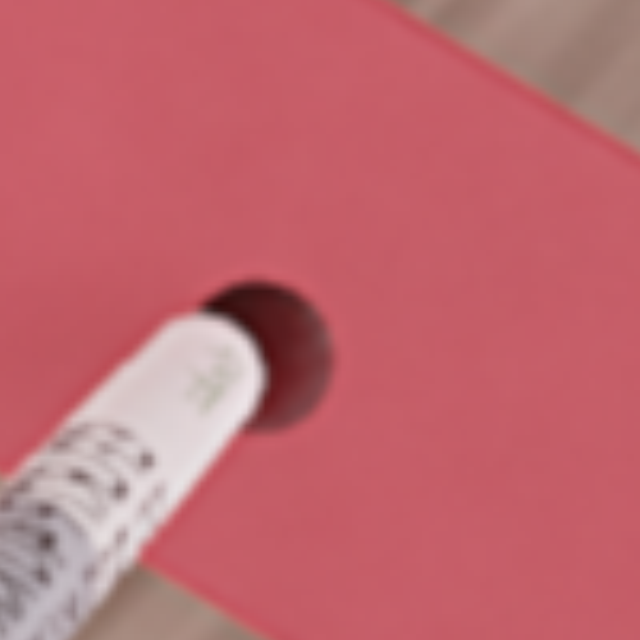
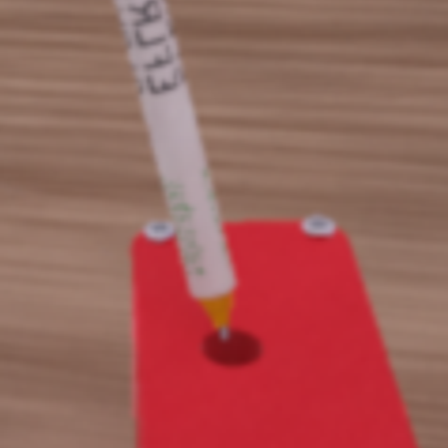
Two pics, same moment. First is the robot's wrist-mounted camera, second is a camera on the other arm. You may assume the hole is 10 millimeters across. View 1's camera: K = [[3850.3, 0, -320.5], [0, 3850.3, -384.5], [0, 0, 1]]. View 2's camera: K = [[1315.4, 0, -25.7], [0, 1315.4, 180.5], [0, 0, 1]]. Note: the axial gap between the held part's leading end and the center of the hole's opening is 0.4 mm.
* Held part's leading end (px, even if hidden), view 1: [224, 349]
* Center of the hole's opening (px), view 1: [258, 357]
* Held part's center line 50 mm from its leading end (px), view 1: [73, 517]
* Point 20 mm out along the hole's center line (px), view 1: [304, 389]
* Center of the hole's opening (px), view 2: [231, 347]
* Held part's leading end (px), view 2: [225, 337]
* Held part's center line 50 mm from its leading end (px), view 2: [151, 44]
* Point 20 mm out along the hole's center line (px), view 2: [234, 242]
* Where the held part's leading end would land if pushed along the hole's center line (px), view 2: [225, 339]
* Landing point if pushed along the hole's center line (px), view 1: [223, 349]
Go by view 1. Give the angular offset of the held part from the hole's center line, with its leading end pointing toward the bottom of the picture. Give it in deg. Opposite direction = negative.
-5
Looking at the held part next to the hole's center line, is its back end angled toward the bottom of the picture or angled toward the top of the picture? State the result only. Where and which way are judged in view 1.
Down
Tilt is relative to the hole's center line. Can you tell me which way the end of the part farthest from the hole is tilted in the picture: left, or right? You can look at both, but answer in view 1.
Left
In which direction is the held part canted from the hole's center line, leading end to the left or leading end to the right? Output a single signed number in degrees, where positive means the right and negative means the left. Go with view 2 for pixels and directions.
+14
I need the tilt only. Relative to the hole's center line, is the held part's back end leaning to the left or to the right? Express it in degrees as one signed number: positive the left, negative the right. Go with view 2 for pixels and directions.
+14
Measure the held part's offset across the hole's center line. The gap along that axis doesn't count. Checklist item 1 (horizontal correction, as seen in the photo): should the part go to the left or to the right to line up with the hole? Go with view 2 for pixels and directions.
Right
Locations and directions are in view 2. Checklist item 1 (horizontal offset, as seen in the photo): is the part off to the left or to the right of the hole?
Left
